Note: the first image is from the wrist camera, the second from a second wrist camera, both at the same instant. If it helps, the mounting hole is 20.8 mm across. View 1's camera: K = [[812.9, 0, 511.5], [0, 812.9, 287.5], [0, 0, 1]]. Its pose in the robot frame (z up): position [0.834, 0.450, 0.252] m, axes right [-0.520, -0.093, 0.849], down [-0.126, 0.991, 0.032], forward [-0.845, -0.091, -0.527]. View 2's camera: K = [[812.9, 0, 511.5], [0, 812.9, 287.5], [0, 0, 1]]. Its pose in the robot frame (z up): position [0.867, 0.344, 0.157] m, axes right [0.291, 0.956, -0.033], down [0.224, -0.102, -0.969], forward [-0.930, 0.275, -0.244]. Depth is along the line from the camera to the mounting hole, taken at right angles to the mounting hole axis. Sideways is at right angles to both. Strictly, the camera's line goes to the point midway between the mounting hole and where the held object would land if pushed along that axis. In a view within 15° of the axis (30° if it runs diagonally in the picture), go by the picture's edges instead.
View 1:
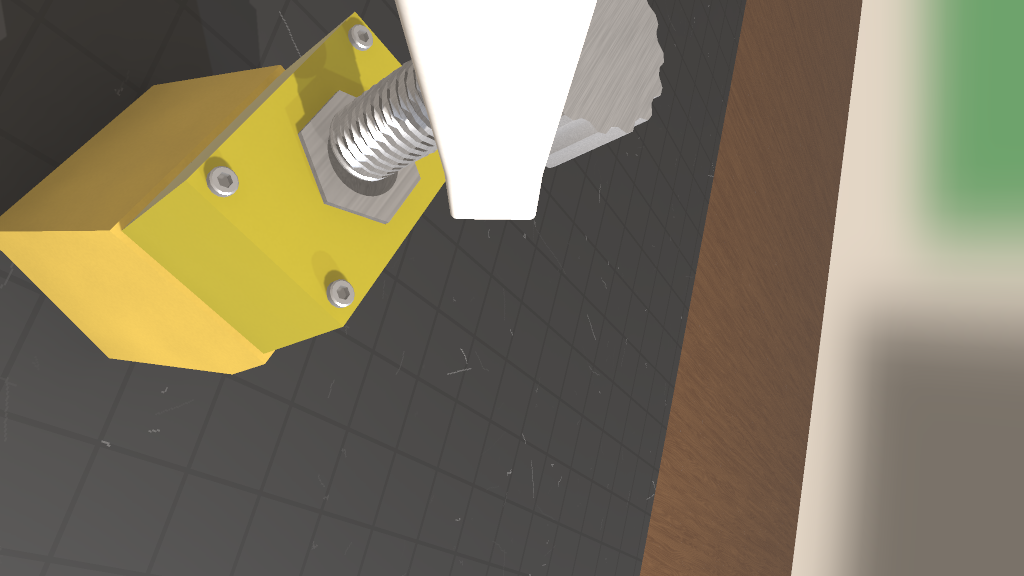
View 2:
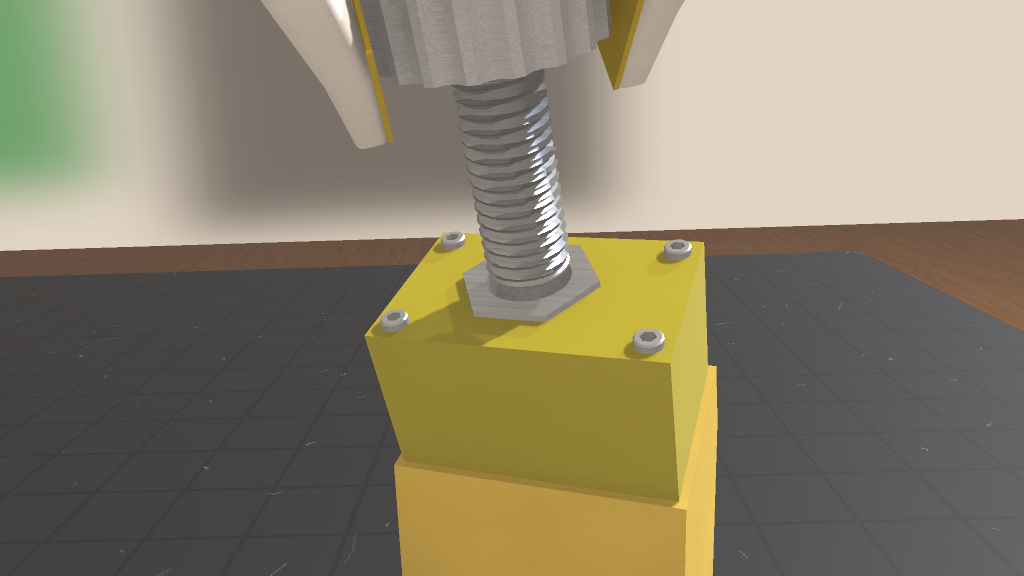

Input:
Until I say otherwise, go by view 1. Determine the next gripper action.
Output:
Shift the gripped fastener 3 mm toward the bottom of the picture and 3 mm away from the viewer. Then push it straight in.
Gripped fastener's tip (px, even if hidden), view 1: (362, 144)
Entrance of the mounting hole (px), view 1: (364, 156)
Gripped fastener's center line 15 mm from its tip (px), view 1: (398, 122)
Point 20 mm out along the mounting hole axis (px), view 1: (410, 128)
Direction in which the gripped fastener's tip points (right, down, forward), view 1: [-0.67, 0.21, 0.71]
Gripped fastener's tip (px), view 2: (529, 266)
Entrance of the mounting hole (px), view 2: (529, 276)
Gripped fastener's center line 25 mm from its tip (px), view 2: (512, 169)
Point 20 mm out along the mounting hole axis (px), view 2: (516, 203)
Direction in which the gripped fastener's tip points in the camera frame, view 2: [0.15, 0.83, 0.54]
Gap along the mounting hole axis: 5 mm
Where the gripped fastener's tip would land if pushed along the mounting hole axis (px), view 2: (532, 284)
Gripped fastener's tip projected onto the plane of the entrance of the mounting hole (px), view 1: (351, 151)
